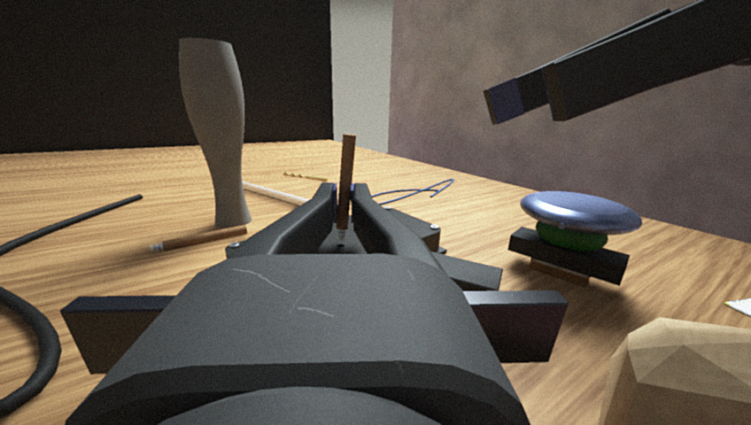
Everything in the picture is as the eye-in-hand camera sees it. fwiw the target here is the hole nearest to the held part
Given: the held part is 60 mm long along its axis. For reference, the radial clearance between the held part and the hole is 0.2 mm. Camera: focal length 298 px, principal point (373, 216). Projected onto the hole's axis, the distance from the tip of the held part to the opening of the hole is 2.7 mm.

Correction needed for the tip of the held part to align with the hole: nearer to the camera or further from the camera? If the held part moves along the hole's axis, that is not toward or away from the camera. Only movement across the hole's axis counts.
nearer
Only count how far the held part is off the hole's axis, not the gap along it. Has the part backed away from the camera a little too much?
Yes
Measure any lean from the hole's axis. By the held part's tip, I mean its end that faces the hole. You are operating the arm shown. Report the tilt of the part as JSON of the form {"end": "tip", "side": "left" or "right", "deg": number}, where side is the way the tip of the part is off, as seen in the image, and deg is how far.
{"end": "tip", "side": "left", "deg": 5}
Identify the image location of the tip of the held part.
(341, 238)
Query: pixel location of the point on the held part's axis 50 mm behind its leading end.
(348, 153)
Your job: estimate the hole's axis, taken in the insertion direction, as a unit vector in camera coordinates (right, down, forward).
[-0.02, 0.94, 0.35]
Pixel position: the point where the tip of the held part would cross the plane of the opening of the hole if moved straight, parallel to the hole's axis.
(341, 243)
